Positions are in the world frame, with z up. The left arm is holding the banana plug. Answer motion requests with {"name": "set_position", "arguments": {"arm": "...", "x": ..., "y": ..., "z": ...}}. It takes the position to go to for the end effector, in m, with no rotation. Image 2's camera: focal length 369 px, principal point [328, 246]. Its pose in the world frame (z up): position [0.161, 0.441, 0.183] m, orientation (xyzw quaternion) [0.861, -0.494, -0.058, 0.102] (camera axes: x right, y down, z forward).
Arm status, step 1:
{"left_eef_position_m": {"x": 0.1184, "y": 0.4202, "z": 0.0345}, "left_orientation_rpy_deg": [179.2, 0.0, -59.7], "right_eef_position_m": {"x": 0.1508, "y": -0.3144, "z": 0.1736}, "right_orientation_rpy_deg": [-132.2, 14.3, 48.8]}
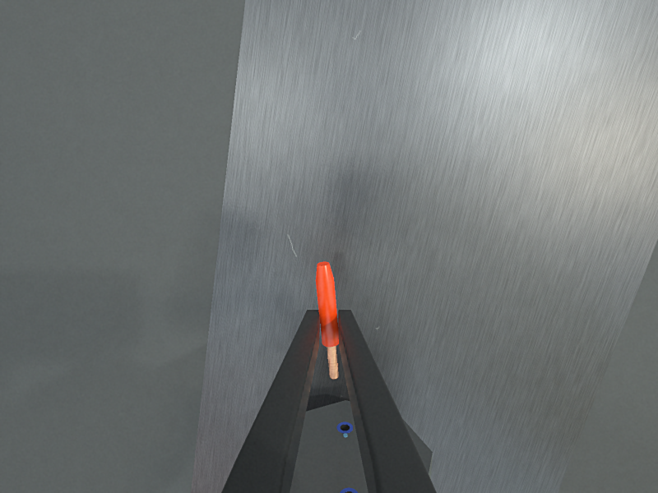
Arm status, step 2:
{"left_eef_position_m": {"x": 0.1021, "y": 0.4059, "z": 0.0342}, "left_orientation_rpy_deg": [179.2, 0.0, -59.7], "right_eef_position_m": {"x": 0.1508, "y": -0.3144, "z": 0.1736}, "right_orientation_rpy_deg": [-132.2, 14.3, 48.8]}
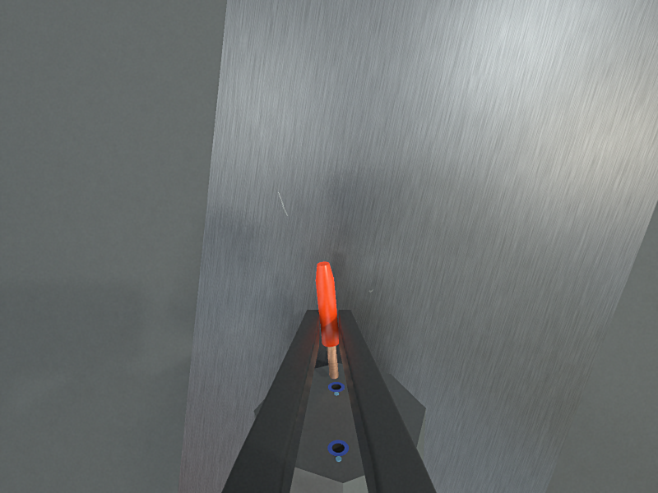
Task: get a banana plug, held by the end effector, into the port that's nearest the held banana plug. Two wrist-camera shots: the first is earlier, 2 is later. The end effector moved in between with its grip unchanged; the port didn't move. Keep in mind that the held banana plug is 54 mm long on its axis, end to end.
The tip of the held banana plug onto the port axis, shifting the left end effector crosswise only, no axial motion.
{"name": "set_position", "arguments": {"arm": "left", "x": 0.1025, "y": 0.4052, "z": 0.0368}}
